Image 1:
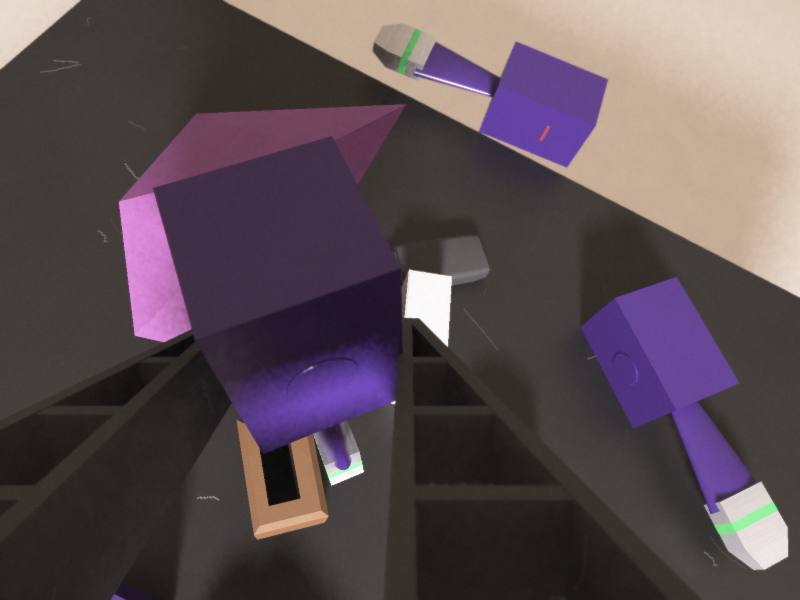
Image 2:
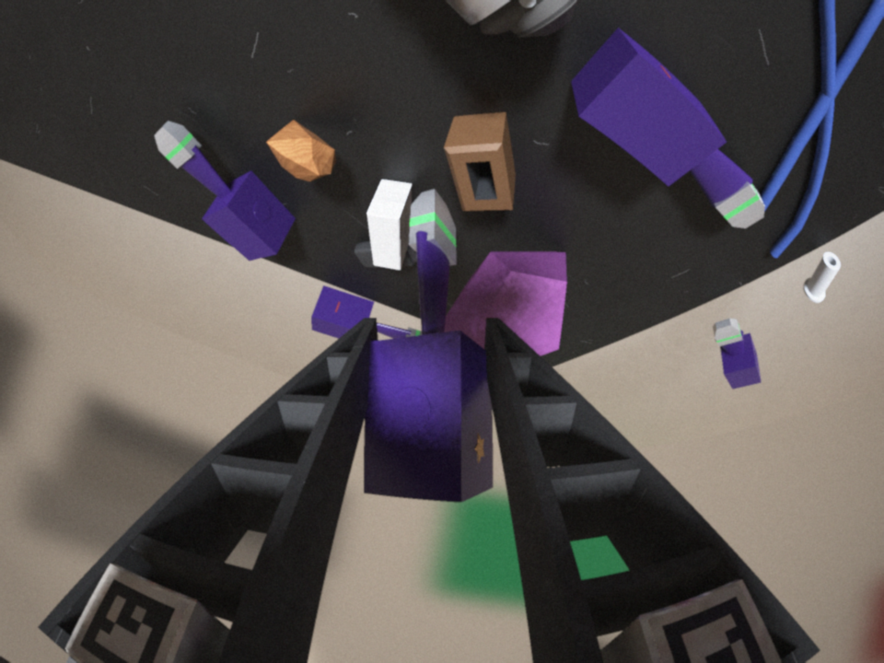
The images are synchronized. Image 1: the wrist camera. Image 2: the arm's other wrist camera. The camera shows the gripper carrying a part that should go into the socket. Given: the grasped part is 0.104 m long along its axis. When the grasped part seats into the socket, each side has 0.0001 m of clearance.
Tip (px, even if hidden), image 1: [338, 456]
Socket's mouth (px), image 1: [279, 469]
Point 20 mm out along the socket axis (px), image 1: [278, 457]
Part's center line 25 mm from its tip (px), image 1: [329, 424]
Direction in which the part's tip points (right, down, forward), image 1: [0.00, 0.54, 0.84]
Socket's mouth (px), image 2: [482, 181]
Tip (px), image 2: [434, 199]
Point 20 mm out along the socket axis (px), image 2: [476, 215]
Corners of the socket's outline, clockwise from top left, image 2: [465, 162], [490, 161], [497, 199], [475, 200]
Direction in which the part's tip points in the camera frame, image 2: [0.00, -0.96, 0.30]
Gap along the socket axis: 11.7 mm
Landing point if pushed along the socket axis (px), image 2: [440, 180]
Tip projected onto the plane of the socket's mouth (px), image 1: [335, 463]

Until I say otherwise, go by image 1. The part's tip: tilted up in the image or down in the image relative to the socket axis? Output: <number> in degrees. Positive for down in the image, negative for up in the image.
9

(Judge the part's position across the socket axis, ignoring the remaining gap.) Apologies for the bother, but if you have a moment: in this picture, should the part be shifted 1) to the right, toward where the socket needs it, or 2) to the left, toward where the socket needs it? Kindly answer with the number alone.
2

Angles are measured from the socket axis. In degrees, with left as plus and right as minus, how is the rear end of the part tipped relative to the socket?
+10°

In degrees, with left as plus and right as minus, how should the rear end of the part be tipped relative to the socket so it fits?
-10°

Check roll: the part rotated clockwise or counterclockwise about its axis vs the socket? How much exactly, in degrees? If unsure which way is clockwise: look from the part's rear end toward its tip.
8 degrees counterclockwise

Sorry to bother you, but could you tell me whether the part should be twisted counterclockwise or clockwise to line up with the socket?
Clockwise

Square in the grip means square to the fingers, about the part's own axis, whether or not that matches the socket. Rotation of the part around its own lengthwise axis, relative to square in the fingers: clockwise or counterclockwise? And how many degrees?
23 degrees counterclockwise

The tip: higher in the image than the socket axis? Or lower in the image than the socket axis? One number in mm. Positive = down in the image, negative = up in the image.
-2.3

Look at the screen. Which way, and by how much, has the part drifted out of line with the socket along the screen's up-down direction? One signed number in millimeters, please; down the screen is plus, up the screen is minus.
-2.3 mm

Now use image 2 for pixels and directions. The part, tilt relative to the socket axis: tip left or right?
Left

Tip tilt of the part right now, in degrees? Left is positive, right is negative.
+11°
